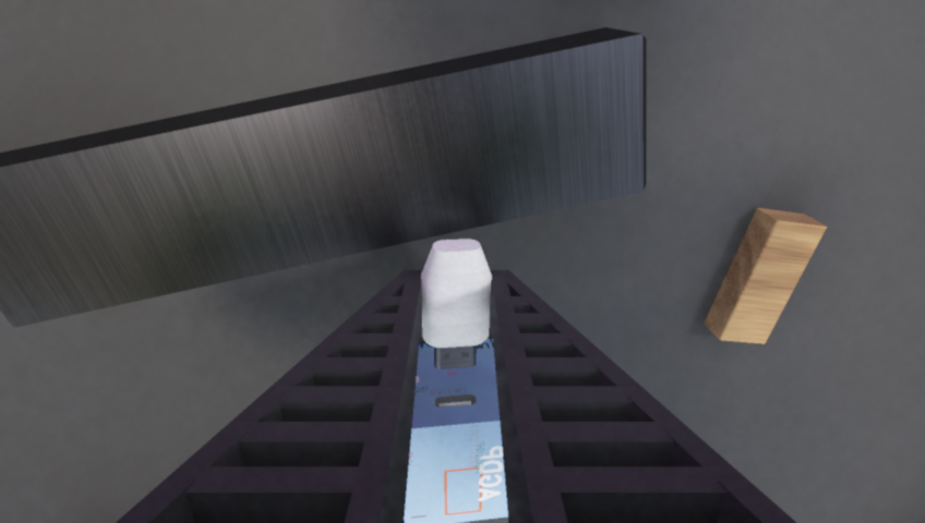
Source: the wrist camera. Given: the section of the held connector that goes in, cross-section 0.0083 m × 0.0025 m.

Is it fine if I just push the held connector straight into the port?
Yes. It's lined up and straight, so guide it straight in.

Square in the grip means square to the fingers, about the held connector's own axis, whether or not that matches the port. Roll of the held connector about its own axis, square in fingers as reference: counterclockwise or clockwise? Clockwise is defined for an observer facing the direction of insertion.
Counterclockwise
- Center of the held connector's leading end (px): (455, 365)
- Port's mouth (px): (455, 400)
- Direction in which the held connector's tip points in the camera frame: [-0.01, 0.89, 0.46]
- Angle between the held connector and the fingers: 89.0°
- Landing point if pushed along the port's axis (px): (455, 400)
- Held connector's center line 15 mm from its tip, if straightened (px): (455, 300)
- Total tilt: 0.5°
